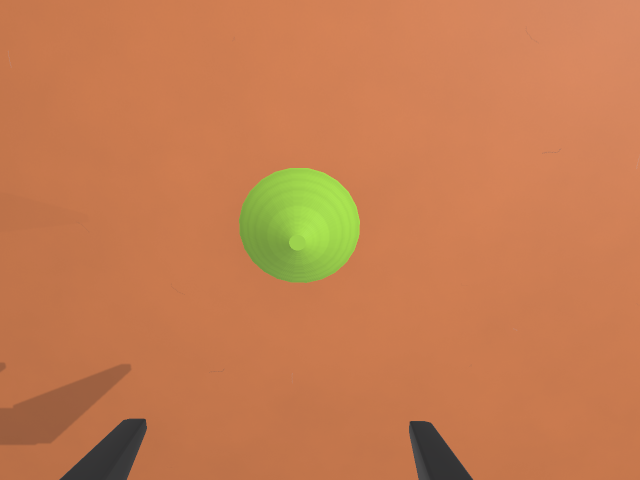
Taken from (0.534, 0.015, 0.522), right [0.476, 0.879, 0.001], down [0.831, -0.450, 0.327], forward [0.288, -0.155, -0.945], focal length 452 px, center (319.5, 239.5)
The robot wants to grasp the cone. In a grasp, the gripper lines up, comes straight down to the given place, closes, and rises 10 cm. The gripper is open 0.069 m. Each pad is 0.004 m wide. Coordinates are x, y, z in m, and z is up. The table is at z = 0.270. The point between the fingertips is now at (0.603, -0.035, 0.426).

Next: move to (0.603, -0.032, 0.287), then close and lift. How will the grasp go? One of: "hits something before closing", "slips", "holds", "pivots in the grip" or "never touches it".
slips

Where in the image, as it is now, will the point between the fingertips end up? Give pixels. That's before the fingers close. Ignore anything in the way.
(304, 242)

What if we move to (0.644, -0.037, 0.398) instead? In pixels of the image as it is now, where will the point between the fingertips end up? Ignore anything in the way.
(339, 454)

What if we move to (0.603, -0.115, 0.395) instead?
(90, 451)
